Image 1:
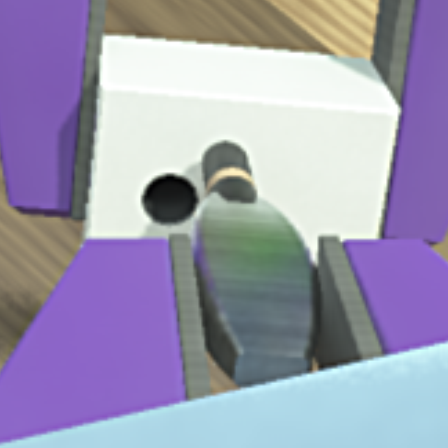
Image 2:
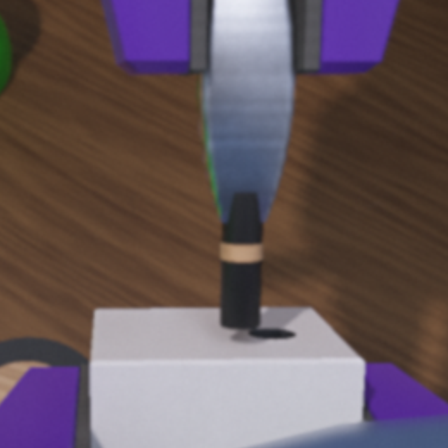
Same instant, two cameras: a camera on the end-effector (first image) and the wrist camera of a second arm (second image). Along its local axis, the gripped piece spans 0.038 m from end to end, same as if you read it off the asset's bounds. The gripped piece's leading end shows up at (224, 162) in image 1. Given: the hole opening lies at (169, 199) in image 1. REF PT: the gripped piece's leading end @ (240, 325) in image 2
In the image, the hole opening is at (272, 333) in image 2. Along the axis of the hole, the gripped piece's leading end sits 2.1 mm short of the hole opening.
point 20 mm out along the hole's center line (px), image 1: (181, 297)
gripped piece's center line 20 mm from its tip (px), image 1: (245, 256)
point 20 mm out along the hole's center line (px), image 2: (278, 144)
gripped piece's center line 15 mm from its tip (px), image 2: (243, 176)
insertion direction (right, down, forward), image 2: [0.00, 0.97, 0.22]
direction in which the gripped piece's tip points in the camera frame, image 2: [0.00, 0.97, 0.22]
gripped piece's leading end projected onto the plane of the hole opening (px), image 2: (239, 345)
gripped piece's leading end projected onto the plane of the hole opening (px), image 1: (222, 153)
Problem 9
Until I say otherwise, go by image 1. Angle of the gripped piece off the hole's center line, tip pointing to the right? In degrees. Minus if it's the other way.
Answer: 0
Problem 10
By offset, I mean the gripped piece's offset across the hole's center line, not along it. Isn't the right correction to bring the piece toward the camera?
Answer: No
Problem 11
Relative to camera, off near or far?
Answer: Near
